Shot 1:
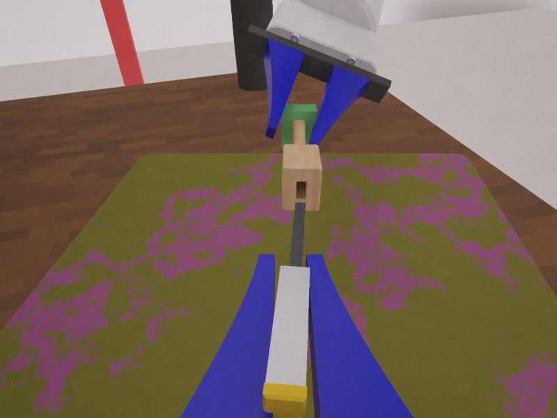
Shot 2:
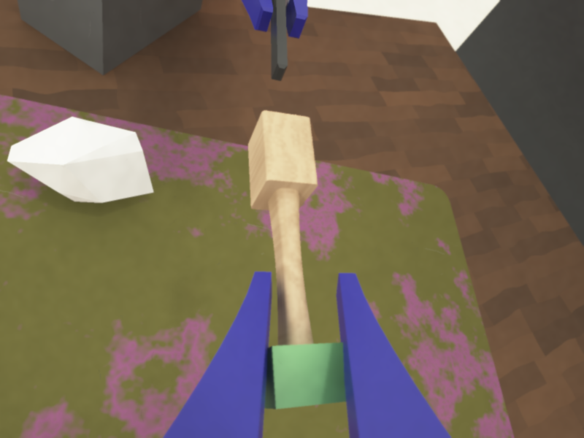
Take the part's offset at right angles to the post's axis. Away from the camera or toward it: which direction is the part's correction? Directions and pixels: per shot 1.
Toward the camera.
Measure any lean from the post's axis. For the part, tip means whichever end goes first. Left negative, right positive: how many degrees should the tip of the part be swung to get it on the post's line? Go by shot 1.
-3°
